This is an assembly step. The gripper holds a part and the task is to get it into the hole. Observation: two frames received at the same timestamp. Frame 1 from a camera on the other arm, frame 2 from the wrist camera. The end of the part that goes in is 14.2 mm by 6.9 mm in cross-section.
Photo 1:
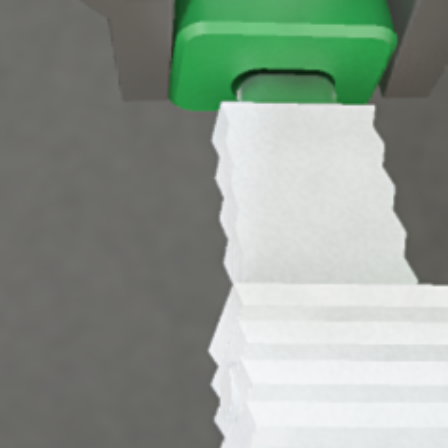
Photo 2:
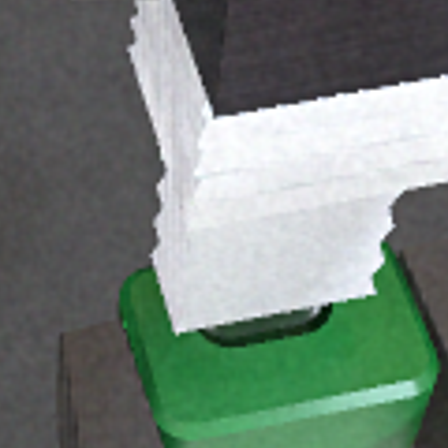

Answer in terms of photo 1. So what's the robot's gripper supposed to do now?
It's lined up and straight, so slide it straight in.
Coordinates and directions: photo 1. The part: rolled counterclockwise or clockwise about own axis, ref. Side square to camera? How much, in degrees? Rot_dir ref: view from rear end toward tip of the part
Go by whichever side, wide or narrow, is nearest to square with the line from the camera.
17.2° clockwise
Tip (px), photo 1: [285, 88]
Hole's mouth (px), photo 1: [282, 85]
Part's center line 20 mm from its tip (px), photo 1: [305, 207]
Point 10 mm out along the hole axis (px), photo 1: [291, 142]
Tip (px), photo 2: [256, 304]
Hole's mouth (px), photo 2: [261, 307]
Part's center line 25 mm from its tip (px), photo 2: [279, 175]
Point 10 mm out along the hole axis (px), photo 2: [270, 258]
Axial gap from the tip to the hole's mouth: 0.2 mm
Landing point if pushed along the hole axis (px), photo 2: [256, 305]
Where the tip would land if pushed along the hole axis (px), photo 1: [285, 87]
